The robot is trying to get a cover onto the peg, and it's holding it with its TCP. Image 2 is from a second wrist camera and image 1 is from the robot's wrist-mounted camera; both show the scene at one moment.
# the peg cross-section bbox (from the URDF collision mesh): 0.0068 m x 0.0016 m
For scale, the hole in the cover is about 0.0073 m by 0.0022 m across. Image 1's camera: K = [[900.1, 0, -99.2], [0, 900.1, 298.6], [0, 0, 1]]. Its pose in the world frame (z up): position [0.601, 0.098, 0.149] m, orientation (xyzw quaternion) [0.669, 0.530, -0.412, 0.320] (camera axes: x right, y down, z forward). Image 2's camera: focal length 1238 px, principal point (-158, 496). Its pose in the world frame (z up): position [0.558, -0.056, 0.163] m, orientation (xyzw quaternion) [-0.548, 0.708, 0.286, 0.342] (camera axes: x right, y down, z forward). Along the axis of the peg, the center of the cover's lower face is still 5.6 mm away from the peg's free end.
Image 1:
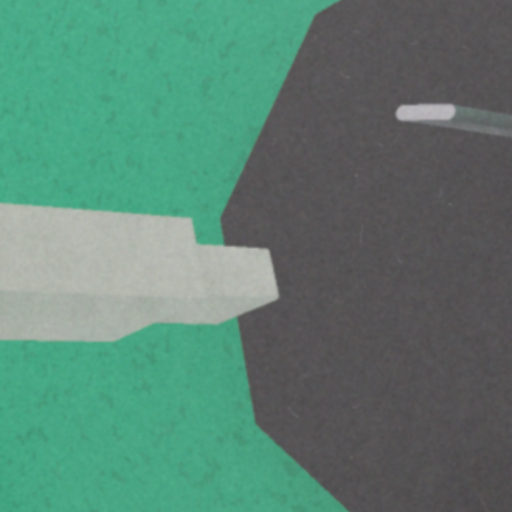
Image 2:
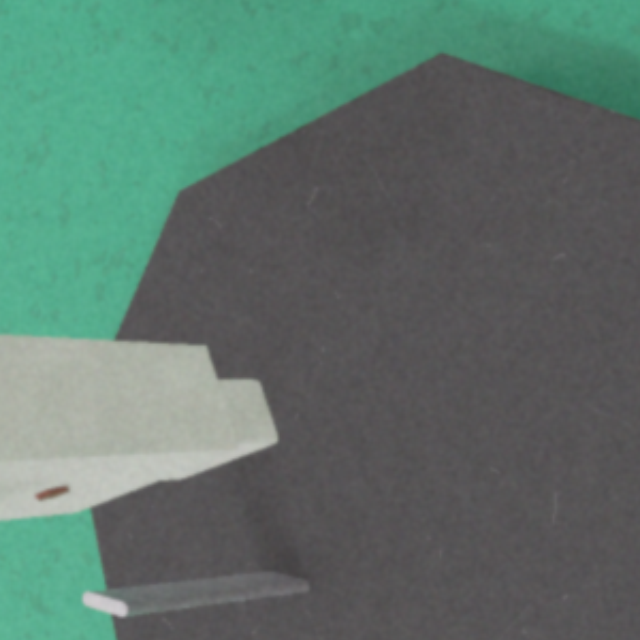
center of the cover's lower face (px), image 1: (242, 287)
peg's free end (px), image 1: (424, 112)
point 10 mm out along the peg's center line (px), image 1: (366, 102)
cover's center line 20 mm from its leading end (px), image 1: (111, 281)
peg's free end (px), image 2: (104, 604)
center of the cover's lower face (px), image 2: (219, 430)
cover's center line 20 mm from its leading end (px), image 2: (102, 434)
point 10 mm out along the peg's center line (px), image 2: (45, 611)
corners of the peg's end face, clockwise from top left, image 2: (84, 590), (127, 603), (126, 617), (82, 604)
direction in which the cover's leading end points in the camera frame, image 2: [0.73, -0.05, 0.68]
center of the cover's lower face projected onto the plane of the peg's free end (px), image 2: (252, 430)
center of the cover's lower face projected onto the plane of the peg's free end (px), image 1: (272, 288)

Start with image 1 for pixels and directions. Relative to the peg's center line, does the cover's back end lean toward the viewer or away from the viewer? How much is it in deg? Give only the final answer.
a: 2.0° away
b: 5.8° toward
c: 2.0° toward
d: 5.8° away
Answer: d

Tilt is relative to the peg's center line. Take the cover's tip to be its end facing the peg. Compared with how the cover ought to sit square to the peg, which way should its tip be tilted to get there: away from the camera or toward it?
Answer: Away from the camera

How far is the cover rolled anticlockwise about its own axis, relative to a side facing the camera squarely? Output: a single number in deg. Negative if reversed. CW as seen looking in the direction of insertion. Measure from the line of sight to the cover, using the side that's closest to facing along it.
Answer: 20.1

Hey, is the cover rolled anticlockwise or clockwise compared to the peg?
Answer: anticlockwise

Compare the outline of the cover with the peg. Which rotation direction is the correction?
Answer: Clockwise

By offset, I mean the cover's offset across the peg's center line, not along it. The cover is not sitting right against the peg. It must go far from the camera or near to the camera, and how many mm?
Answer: Near to the camera, by 17 mm.

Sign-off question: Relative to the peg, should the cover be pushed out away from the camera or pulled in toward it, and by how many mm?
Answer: In toward the camera, 17 mm

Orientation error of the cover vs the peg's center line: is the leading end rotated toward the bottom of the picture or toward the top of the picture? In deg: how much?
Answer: down, 0.4°

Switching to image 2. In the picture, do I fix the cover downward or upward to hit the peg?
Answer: Fix it downward in the picture.

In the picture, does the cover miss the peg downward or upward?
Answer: It misses upward in the picture.

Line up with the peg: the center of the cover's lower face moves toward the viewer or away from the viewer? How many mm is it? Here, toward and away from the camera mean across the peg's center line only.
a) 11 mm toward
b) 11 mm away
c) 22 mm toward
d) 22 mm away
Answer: d

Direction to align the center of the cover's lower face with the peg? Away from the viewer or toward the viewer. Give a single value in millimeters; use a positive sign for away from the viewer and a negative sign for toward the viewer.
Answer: 22
